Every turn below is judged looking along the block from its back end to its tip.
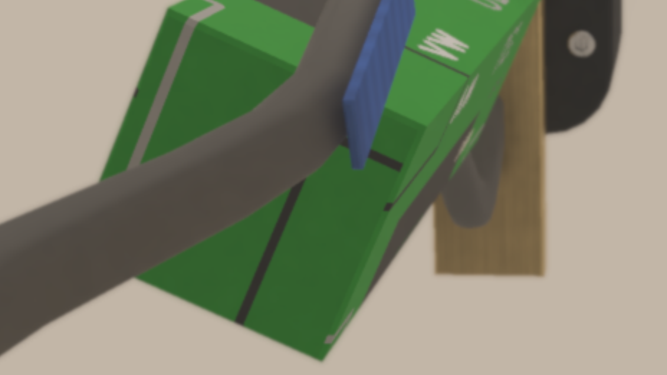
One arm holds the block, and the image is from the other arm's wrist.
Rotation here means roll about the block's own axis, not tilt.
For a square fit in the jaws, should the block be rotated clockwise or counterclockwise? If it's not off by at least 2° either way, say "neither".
clockwise
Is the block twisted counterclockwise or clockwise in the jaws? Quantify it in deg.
counterclockwise, 24°
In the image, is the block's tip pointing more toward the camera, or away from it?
toward
